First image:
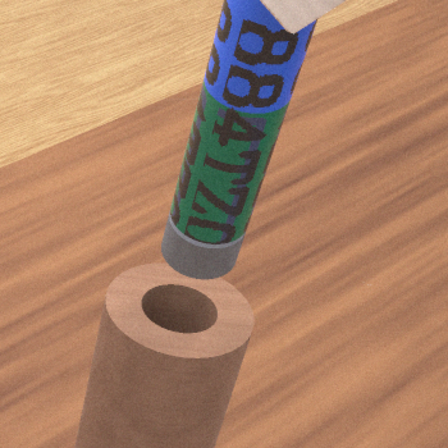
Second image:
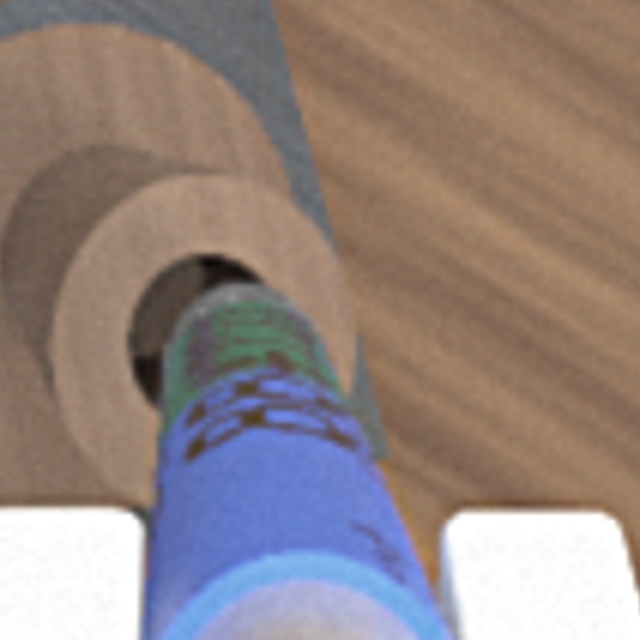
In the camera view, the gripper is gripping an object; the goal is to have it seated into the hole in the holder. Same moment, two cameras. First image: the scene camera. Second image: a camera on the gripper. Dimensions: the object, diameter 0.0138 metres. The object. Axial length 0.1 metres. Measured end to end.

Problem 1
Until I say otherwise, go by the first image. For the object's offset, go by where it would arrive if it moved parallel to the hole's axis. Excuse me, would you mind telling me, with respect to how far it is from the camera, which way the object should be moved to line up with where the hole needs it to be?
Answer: Nearer the camera
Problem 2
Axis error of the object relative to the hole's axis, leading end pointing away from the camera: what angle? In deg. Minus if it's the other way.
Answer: 10.0
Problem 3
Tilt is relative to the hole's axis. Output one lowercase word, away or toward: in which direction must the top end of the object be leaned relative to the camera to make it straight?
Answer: away
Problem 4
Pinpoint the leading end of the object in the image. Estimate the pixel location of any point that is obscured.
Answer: [197, 255]
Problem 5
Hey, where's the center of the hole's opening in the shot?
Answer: [179, 308]
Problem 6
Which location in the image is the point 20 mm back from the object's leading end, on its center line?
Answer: [222, 173]
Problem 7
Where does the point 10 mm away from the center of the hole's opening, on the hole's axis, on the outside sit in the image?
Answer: [190, 266]
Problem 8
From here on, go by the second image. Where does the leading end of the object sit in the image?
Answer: [245, 370]
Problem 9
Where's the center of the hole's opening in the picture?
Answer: [206, 340]
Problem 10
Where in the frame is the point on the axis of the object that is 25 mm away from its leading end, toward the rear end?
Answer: [257, 443]
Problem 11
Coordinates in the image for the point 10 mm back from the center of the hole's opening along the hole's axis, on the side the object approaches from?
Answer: [228, 357]
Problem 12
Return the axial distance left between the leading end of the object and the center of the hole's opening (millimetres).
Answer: 11.9
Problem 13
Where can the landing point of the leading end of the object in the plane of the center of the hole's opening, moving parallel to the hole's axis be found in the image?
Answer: [218, 348]
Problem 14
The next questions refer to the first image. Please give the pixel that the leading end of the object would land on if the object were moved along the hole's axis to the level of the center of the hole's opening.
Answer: [184, 305]
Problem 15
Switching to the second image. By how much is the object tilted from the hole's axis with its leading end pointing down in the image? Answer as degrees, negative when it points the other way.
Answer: -1.5
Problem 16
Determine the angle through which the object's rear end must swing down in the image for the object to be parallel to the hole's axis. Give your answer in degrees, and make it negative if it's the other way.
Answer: -1.5
